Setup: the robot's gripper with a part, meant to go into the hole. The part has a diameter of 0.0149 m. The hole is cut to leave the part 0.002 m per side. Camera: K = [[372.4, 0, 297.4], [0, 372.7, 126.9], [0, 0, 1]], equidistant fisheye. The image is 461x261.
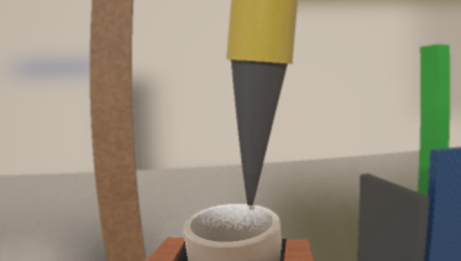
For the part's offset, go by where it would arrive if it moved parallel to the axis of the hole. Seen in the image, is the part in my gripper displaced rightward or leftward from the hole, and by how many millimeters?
Rightward, 4.7 mm
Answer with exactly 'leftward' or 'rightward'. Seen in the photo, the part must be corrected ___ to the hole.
leftward
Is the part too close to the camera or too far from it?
Too far
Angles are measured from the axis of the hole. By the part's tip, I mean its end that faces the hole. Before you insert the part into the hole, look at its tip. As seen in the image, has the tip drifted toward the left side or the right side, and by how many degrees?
The left side, 7 degrees
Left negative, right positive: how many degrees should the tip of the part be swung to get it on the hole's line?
7°
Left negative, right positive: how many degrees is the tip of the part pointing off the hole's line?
-7°
